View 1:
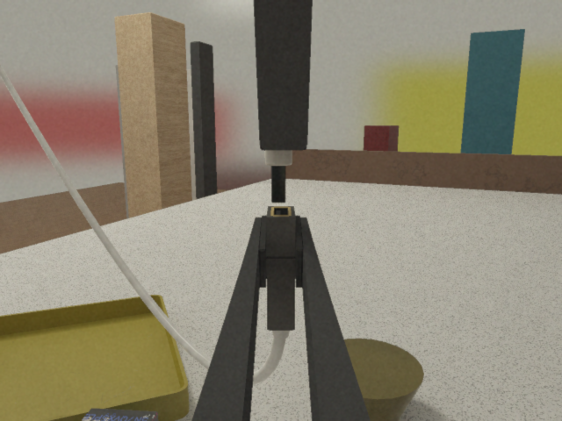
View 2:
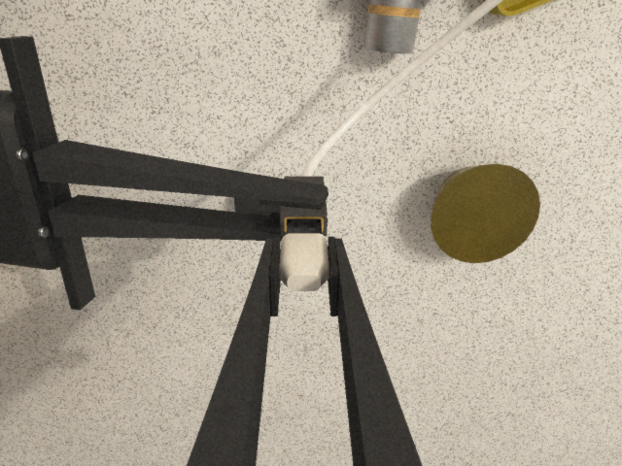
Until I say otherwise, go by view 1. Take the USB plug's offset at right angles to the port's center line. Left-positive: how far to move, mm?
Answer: -0.8 mm
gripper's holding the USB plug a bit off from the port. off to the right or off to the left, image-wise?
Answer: to the left
